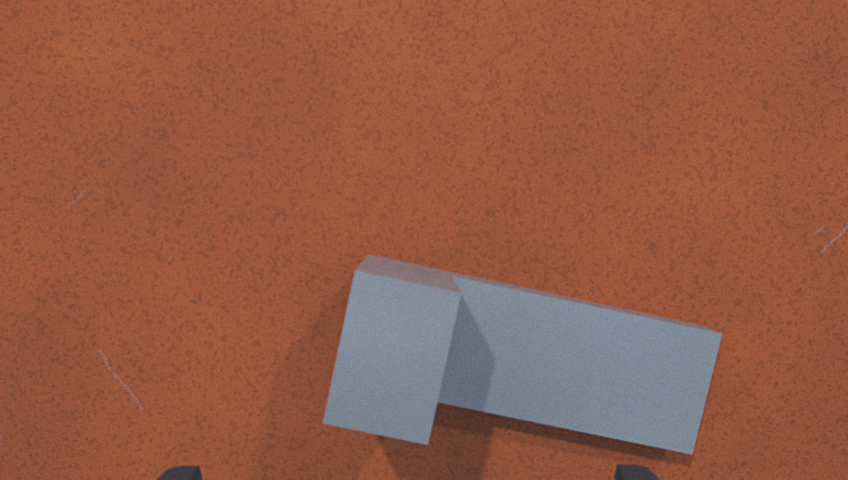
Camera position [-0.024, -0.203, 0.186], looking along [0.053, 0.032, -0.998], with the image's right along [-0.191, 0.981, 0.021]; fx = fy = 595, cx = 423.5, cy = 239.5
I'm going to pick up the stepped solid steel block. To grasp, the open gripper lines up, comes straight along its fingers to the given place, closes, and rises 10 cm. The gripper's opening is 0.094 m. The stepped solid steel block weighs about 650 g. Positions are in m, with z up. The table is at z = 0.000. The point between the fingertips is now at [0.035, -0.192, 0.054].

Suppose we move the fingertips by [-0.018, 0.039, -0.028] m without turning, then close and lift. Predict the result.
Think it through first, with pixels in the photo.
Open fingertips: [391, 388] and [732, 388]
Their height above the table: 0.026 m
Way in: a finger hits the stepped solid steel block at [387, 434].
Answer: A finger hits the stepped solid steel block on the way in.

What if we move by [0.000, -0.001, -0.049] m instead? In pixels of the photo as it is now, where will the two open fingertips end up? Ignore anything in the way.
[255, 399] and [558, 399]
